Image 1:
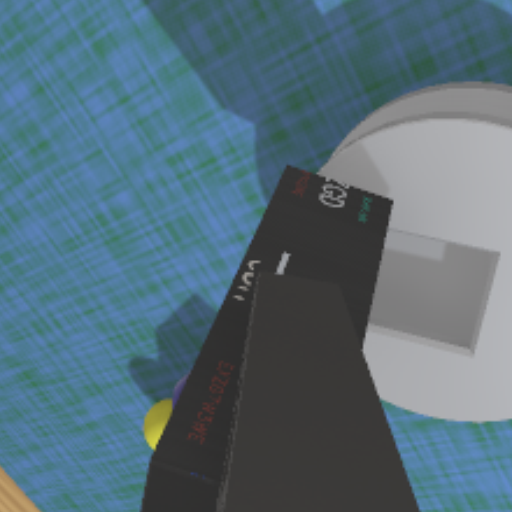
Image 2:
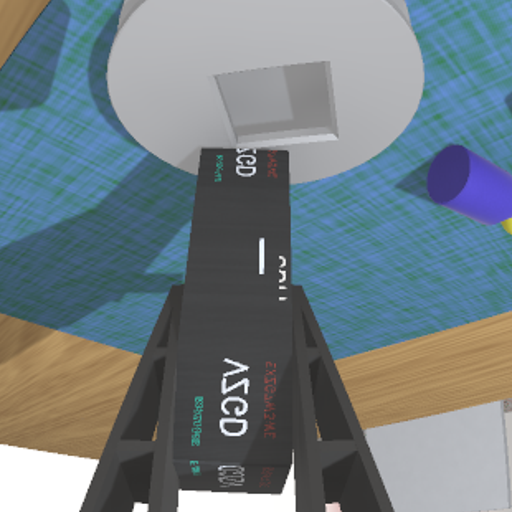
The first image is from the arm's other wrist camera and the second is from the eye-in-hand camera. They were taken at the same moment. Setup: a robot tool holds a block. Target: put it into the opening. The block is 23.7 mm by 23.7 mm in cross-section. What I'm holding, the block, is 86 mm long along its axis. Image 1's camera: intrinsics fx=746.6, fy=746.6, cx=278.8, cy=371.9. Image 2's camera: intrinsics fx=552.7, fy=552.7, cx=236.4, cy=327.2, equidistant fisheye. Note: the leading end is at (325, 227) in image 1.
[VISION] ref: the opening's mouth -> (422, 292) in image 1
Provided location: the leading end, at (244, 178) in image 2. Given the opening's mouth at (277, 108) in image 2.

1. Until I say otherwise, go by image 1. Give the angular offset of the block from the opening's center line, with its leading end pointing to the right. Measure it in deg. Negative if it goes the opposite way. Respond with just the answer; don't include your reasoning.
-9
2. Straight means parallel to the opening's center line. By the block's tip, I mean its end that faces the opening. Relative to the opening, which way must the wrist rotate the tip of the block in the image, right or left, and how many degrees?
Right, 9 degrees
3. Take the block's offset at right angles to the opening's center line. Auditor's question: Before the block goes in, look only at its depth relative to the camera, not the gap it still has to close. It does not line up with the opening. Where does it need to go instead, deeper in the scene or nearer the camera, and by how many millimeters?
Deeper in the scene, 5.5 mm
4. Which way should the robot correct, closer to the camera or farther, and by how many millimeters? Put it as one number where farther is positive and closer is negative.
+5.5 mm
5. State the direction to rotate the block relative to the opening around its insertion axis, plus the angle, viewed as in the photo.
counterclockwise, 12°
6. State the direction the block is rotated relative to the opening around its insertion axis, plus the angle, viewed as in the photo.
clockwise, 12°
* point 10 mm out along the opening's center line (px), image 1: (412, 317)
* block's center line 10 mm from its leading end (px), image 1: (317, 251)
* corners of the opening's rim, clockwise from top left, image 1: (373, 229), (493, 255), (468, 352), (361, 324)
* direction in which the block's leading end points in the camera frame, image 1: [0.21, -0.64, 0.74]
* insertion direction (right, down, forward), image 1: [0.36, -0.60, 0.71]
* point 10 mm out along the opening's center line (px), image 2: (278, 138)
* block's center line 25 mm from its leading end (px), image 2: (241, 246)
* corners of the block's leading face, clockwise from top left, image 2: (203, 147), (287, 150), (281, 206), (206, 204)
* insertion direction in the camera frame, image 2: [0.02, -0.93, 0.36]
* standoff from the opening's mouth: 3.6 mm
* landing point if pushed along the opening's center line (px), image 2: (244, 168)
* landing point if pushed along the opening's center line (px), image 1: (330, 220)
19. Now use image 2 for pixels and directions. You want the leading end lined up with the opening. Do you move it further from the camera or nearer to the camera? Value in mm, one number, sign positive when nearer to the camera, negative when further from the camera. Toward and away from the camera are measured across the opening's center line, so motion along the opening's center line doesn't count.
+25.3
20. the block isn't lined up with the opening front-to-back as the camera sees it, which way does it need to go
forward, toward the camera
